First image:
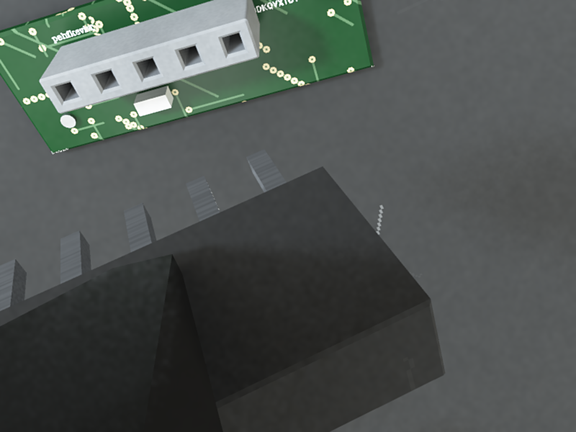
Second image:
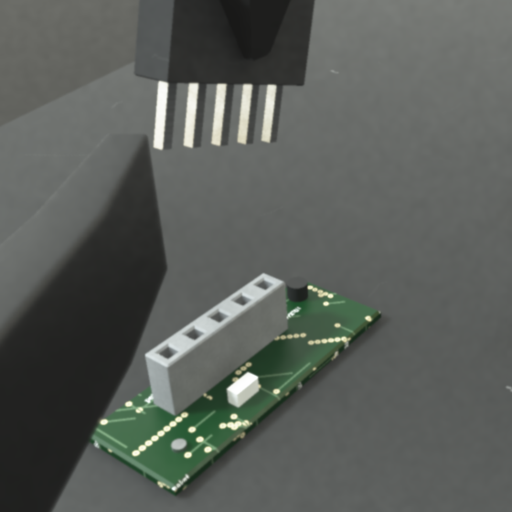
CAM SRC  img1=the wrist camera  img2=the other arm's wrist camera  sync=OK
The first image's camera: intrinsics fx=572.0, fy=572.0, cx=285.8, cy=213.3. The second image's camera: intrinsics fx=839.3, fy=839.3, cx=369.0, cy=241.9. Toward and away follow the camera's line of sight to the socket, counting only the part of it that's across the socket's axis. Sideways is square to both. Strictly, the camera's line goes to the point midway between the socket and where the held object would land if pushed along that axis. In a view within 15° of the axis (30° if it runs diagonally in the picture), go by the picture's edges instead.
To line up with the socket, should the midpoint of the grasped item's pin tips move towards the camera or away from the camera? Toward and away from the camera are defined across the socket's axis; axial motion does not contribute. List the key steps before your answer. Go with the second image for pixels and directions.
The second image: leading end at [219, 144], socket at [219, 315]
The first image: leading end at [137, 214], socket at [147, 69]
Let g be the gap along the axis, d the offset away from the second image's camera, and s the offset to the right in the second image
s ≈ 4.2 mm
In the second image it looks 35.7 mm out along the axis: 0.81 g + 0.58 d - 0.01 s = 35.7
In the first image it looks 16.5 mm out along the axis: 0.47 g - 0.88 d + 0.03 s = 16.5
Solving: g = 41.6 mm, d = 3.6 mm
So: Towards
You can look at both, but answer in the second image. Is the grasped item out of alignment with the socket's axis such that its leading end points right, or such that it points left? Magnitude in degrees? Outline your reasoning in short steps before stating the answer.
Leading end at [219, 144]
20 mm back along its center line: [229, 48]
If it were straight, that would be at [210, 52]
The difference has a component of 20.2 px right
At about 5.02 px/mm, that's 20.2 / 5.02 = 4.0 mm
Its rear end leans asin(4.0 / 20) = 12° that way, so its leading end points left
So: Left, 12 deg
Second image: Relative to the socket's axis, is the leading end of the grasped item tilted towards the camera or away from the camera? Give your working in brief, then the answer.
If it were straight, the grasped item would be seen about 66° from end-on
It's seen about 80° from end-on
Its rear end leans 80 - 66 = 14° away from the camera, so its leading end points towards the camera
So: Towards
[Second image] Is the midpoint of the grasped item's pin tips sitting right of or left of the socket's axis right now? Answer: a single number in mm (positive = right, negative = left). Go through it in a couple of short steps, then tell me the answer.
Leading end at [219, 144], socket at [219, 315]
Gap along the axis ≈ 41.4 mm
Pushed straight in, it lands at [236, 304]
Its miss has a component of 18.3 px right
Scale that way ≈ 4.33 px/mm
Offset = 18.3 / 4.33 = 4.2 mm
So: 4.2
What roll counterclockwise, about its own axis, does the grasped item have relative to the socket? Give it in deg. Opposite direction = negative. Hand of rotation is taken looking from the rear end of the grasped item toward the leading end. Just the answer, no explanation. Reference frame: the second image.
0
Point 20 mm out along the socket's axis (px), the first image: [127, 129]
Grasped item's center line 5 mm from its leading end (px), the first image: [142, 237]
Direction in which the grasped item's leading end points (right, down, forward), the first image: [-0.31, -0.51, 0.80]
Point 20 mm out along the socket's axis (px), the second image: [210, 241]
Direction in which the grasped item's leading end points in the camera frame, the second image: [-0.15, 0.95, 0.26]
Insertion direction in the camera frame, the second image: [0.00, 0.85, 0.52]
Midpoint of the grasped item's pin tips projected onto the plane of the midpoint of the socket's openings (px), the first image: [177, 62]
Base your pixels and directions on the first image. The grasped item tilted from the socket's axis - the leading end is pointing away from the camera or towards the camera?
Away
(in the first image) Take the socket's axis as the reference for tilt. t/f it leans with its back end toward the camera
true
